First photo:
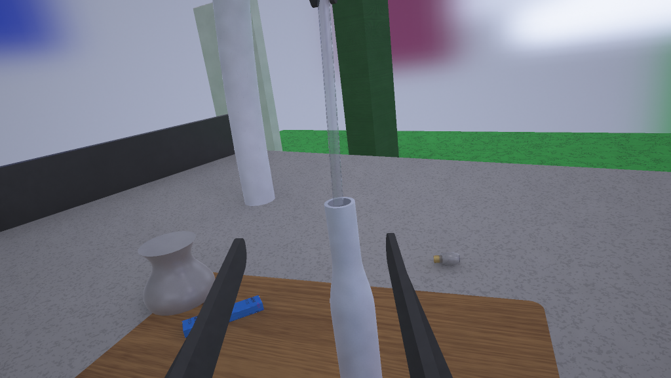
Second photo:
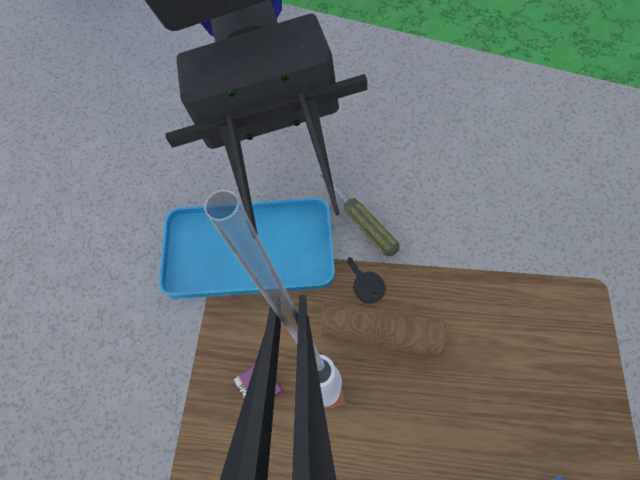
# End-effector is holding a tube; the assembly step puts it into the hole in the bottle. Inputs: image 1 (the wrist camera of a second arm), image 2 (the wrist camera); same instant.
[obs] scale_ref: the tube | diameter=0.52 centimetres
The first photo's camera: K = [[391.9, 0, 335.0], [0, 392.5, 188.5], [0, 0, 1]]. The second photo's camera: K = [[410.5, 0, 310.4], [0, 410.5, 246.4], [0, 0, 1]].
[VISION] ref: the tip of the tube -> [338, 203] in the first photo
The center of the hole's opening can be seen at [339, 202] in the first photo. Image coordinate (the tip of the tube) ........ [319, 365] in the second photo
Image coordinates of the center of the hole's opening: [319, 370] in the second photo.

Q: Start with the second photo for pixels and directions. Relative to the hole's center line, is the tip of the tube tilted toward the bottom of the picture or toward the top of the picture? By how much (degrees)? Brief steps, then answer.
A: Tip at [319, 365]
50 mm back along its center line: [307, 346]
If it were straight, that would be at [315, 349]
The difference has a component of 2.9 px toward the top of the picture
At about 2.61 px/mm, that's 2.9 / 2.61 = 1.1 mm
Its tail end leans asin(1.1 / 50) = 1° that way, so its tip points toward the bottom of the picture
So: 1° down

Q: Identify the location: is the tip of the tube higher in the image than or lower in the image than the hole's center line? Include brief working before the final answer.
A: Tip at [319, 365], hole at [319, 370]
Gap along the axis ≈ 0.3 mm
Pushed straight in, it lands at [319, 365]
Its miss has a component of 5.1 px toward the top of the picture
Scale that way ≈ 2.07 px/mm
Offset = 5.1 / 2.07 = 2.5 mm
So: Higher

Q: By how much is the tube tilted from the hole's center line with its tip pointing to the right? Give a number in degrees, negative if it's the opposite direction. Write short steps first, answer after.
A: Tip at [319, 365]
50 mm back along its center line: [307, 346]
If it were straight, that would be at [315, 349]
The difference has a component of 7.3 px to the left
At about 2.56 px/mm, that's 7.3 / 2.56 = 2.9 mm
Its tail end leans asin(2.9 / 50) = 3° that way, so its tip points to the right
So: +3
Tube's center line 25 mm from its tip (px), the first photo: [334, 155]
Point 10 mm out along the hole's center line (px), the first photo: [337, 183]
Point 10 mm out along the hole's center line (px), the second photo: [318, 368]
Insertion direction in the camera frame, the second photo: [0.05, 0.39, 0.92]
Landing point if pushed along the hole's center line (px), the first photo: [338, 204]
